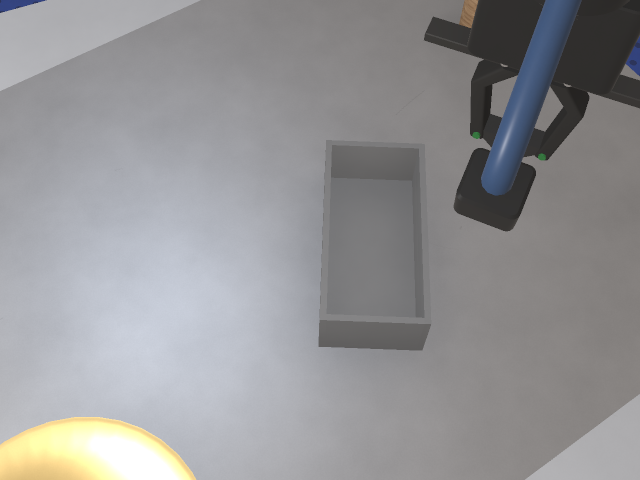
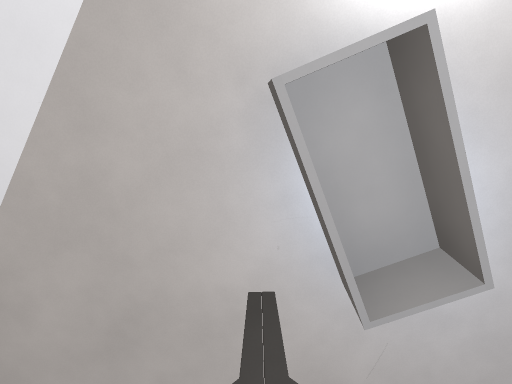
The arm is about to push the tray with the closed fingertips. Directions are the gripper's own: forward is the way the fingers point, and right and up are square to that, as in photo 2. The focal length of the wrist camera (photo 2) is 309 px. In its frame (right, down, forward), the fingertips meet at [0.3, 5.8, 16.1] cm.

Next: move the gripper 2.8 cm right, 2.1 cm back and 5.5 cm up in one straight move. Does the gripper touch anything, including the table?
No.

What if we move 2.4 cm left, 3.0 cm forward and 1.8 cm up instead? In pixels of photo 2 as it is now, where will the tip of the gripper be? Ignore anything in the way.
[220, 245]

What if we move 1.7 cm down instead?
[262, 329]
